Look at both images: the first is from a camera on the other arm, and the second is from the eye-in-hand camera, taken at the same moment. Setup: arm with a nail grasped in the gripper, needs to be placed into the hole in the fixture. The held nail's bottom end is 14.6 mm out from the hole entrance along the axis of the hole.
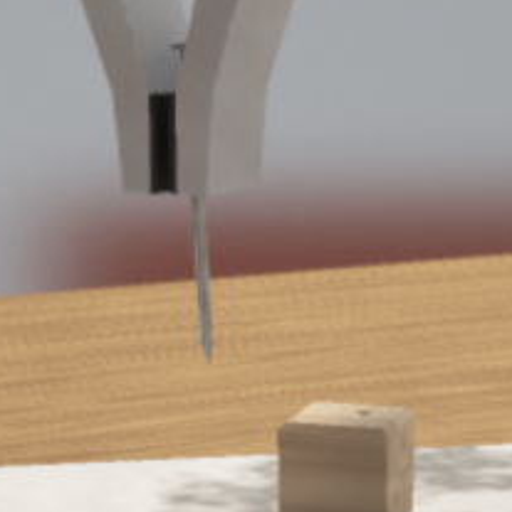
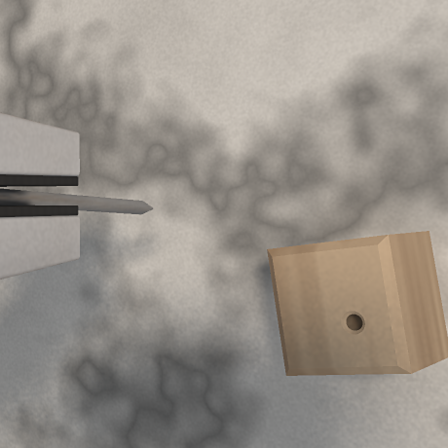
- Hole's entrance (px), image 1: [363, 412]
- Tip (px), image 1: [208, 363]
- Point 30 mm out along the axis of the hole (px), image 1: [362, 271]
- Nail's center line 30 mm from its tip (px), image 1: [198, 213]
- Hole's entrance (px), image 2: [353, 322]
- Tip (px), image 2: [152, 208]
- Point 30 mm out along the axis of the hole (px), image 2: [274, 344]
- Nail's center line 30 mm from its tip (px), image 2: [48, 200]
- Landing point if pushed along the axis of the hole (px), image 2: [193, 207]
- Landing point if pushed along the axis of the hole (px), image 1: [210, 434]

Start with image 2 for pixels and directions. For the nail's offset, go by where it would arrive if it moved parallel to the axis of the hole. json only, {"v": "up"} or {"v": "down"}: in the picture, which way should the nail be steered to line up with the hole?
{"v": "down"}

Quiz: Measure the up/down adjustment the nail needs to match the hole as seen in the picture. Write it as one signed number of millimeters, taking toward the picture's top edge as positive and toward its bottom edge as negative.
-24 mm

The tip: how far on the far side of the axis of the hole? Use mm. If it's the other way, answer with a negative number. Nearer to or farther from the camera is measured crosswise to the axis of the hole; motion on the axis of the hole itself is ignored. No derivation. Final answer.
27

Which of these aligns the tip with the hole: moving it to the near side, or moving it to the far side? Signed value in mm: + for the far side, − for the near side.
-27

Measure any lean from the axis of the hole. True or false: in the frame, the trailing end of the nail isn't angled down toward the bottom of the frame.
True

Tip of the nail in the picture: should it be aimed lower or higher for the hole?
higher

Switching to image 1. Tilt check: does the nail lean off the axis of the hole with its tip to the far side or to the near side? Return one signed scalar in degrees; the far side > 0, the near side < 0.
-1

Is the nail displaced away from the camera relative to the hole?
No

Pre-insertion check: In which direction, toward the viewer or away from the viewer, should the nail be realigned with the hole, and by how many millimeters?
Away from the viewer, 18 mm
